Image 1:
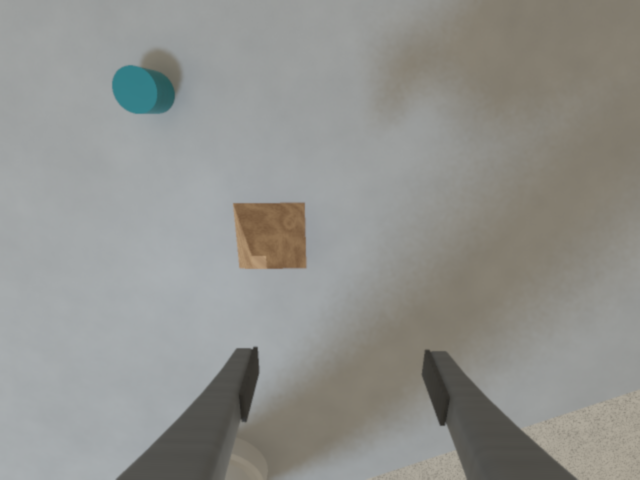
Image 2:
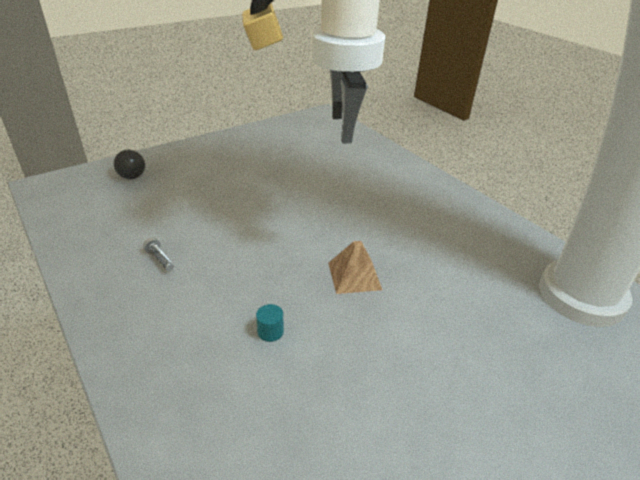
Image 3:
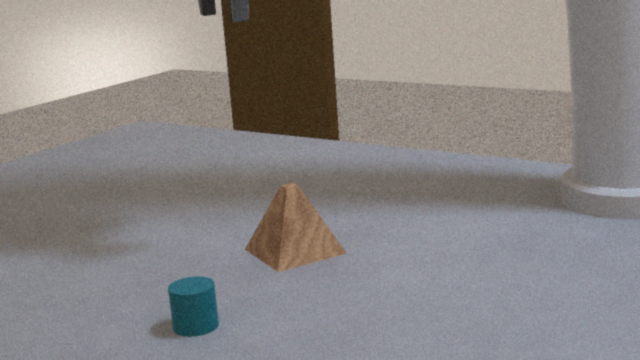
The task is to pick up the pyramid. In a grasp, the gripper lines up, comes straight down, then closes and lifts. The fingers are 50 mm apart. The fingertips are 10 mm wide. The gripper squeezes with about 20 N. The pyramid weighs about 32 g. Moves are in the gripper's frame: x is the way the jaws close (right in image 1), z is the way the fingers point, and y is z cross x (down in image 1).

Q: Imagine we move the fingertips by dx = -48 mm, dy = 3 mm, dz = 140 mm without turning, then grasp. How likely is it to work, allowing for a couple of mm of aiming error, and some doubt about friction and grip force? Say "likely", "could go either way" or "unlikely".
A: could go either way
